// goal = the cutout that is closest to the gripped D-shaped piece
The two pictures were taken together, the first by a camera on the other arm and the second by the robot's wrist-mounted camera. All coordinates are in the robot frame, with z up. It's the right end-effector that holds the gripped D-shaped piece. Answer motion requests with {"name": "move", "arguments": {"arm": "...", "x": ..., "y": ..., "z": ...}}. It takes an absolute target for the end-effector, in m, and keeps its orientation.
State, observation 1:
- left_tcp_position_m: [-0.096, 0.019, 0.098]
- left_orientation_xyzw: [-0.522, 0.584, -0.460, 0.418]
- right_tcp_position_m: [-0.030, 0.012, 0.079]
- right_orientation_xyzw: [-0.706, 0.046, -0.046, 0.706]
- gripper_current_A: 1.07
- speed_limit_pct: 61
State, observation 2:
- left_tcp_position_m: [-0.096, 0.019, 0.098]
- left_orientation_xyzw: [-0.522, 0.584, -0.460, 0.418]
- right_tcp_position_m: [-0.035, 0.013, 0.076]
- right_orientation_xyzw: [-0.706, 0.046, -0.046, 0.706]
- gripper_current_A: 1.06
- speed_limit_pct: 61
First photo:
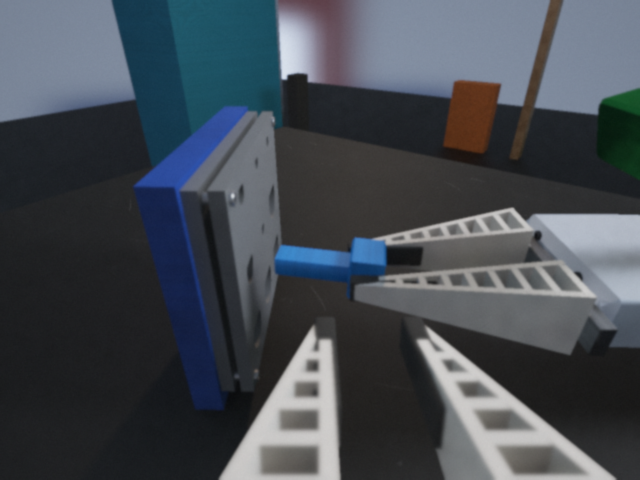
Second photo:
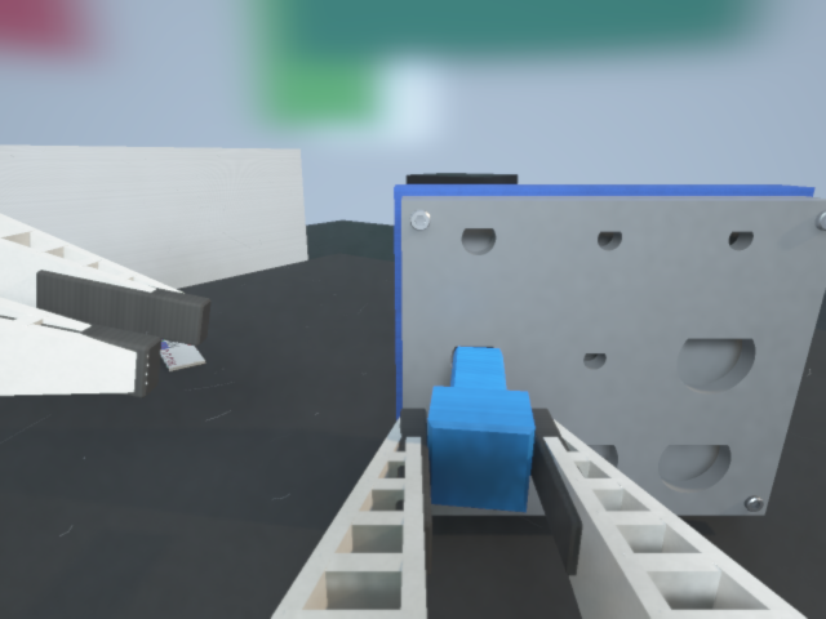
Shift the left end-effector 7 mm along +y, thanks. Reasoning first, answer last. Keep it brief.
Now at [-0.096, 0.019, 0.098]
Move by [0.000, 0.007, 0.000]
x: -0.096 + 0.000 = -0.096
y: 0.019 + 0.007 = 0.026
z: 0.098 + 0.000 = 0.098
So: {"name": "move", "arguments": {"arm": "left", "x": -0.096, "y": 0.026, "z": 0.098}}
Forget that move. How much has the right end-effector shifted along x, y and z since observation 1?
[-0.005, 0.001, -0.003]
